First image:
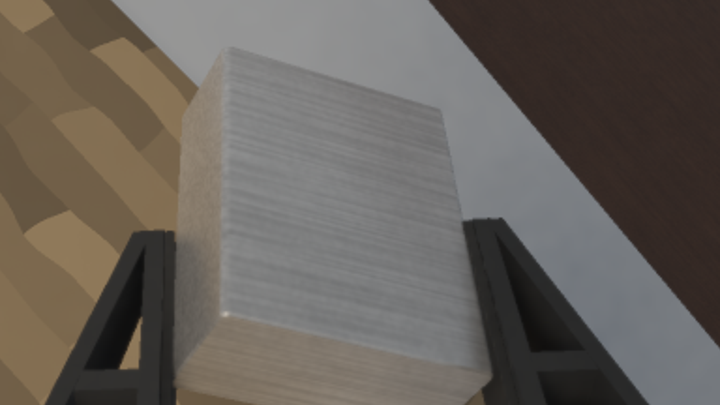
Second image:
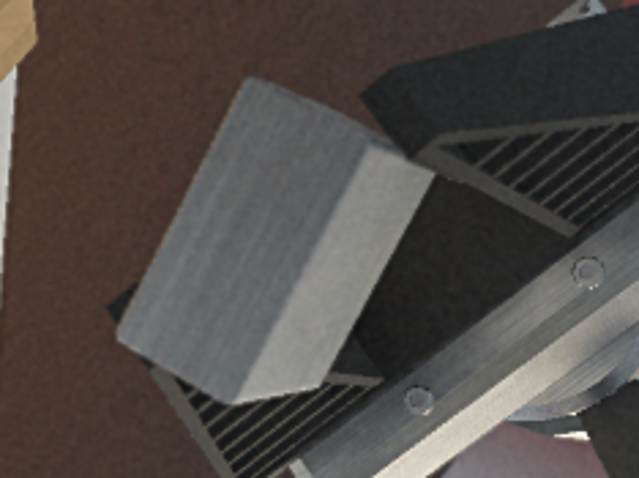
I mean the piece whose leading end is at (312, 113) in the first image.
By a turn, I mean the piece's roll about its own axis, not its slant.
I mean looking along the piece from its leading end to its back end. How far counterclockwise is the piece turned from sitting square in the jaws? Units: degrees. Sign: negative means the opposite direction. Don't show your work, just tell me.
24
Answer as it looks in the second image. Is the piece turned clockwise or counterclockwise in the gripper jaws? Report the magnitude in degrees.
counterclockwise, 24 deg
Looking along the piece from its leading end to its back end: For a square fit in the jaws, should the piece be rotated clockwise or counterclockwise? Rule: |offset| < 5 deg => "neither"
clockwise
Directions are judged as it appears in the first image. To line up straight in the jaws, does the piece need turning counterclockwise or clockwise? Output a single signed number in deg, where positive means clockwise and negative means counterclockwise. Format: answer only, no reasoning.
-24
